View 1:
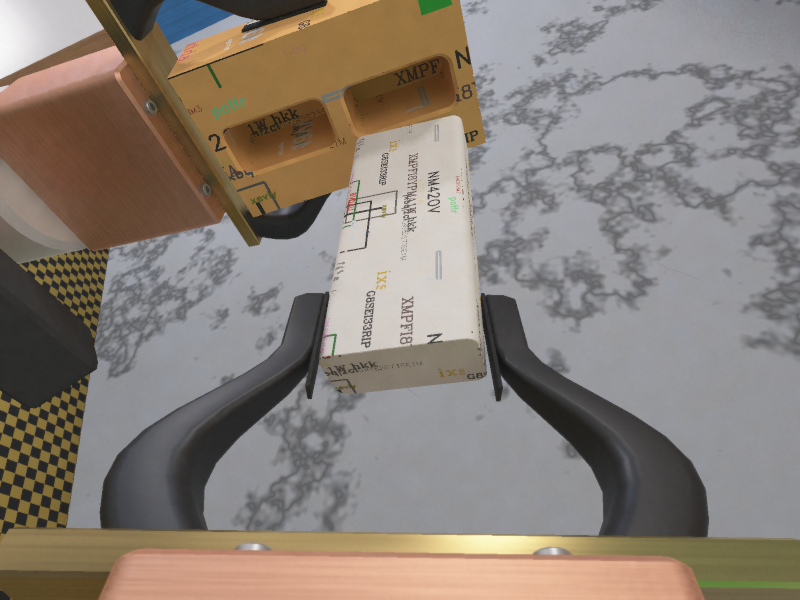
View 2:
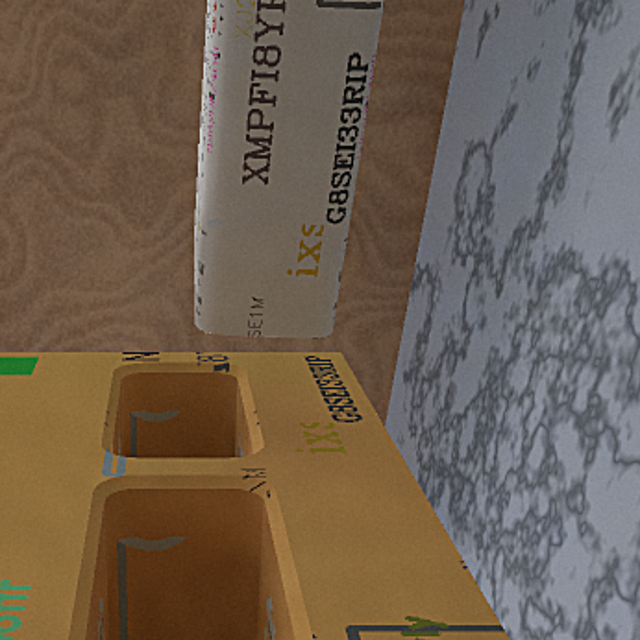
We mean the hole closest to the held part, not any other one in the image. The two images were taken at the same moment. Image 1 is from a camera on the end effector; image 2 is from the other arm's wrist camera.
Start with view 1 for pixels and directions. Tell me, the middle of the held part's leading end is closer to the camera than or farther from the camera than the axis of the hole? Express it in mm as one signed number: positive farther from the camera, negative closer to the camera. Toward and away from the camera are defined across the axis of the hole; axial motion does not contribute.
+9.2
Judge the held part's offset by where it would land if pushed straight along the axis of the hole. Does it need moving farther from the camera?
No.
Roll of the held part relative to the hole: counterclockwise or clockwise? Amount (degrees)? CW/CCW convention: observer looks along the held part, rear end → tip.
1° clockwise
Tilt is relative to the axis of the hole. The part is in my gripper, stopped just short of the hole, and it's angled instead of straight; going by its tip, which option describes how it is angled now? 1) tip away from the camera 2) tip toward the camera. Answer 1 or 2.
2
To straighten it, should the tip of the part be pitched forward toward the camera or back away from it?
The tip should be pitched back away from the camera.
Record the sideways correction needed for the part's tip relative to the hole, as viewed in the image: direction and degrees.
Left, 9°
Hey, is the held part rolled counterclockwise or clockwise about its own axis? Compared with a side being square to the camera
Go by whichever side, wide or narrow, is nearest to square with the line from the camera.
counterclockwise
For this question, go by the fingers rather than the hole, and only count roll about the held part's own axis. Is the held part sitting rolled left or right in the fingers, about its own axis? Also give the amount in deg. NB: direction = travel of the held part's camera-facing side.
15° left
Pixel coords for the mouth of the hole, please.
(400, 98)
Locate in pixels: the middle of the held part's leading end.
(412, 147)
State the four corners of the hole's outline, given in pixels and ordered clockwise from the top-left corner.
(340, 91), (447, 54), (458, 105), (358, 138)
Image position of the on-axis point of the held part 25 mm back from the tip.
(410, 196)
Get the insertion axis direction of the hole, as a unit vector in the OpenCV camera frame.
[-0.11, -0.69, 0.71]
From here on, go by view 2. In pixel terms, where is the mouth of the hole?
(180, 403)
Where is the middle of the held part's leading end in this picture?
(256, 280)
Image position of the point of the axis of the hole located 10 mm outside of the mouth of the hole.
(181, 328)
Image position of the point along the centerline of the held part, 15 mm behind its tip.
(269, 151)
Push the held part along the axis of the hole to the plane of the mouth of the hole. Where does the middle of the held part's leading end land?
(250, 405)
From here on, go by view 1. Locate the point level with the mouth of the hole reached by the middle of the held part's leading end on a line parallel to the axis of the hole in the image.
(406, 124)
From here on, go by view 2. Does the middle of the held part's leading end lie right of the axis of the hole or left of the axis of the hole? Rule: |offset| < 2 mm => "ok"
right
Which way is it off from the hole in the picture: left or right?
Right
